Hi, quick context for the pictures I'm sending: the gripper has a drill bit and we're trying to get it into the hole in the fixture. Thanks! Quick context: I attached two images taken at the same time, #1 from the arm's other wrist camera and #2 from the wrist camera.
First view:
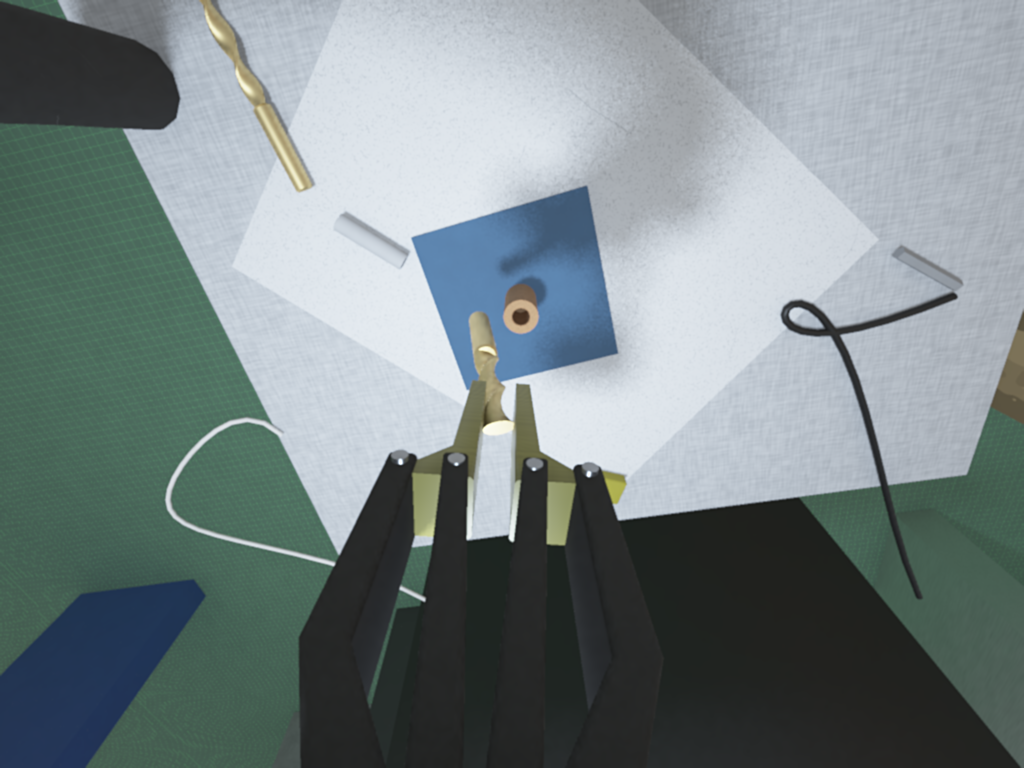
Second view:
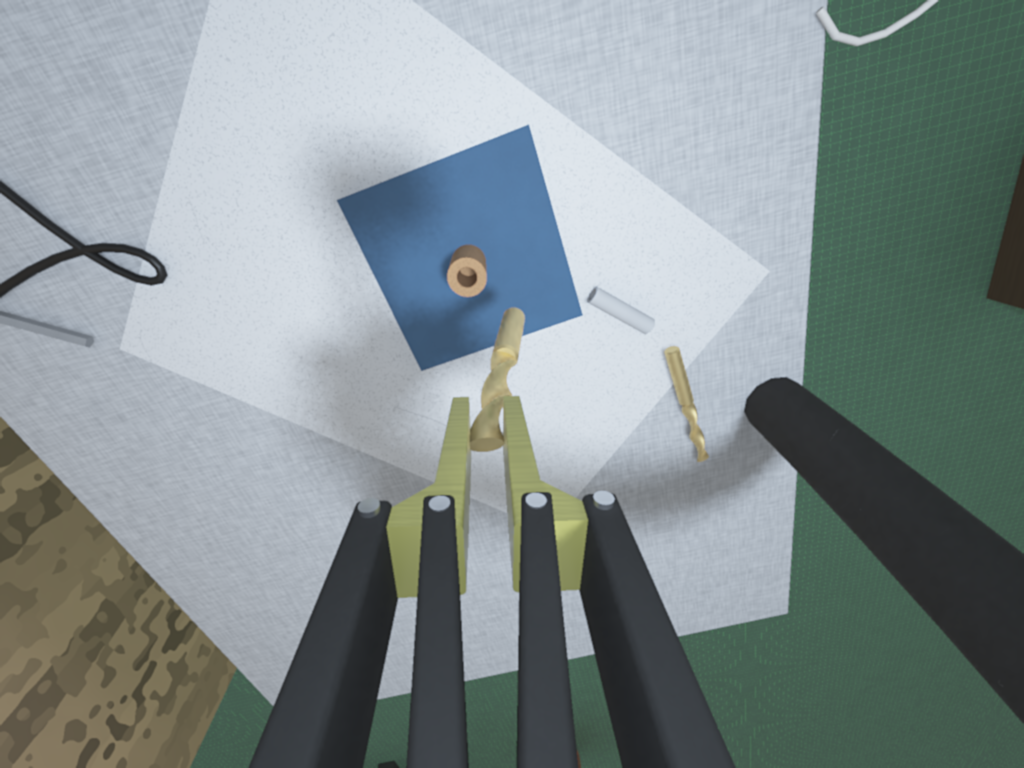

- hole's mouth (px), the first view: (520, 317)
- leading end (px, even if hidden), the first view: (479, 320)
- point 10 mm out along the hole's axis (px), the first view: (521, 321)
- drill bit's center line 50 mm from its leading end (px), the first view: (485, 353)
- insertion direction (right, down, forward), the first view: [0.01, -0.46, 0.89]
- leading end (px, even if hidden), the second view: (513, 317)
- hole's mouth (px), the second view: (467, 277)
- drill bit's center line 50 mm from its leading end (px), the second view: (505, 354)
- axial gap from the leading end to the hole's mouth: 44 mm
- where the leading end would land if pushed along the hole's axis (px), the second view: (509, 294)
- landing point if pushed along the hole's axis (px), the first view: (483, 299)

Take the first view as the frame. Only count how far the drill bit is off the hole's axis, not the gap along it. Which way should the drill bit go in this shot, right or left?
It should go right.

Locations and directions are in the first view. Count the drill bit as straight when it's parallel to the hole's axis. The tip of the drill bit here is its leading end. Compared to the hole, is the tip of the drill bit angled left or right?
Left.

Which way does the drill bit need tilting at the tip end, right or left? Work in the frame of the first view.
Right

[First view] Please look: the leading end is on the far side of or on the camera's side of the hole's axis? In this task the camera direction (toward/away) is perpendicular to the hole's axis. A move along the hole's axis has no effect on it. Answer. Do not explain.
camera's side

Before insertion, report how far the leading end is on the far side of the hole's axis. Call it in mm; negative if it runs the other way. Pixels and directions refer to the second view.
12

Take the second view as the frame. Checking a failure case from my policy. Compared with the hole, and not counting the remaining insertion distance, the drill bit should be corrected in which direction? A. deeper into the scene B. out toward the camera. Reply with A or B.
B

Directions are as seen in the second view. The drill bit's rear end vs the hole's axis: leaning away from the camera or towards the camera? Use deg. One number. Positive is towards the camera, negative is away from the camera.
0

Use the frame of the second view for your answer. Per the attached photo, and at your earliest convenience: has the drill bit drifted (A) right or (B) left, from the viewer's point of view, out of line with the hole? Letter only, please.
A

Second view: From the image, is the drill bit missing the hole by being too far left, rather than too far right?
No
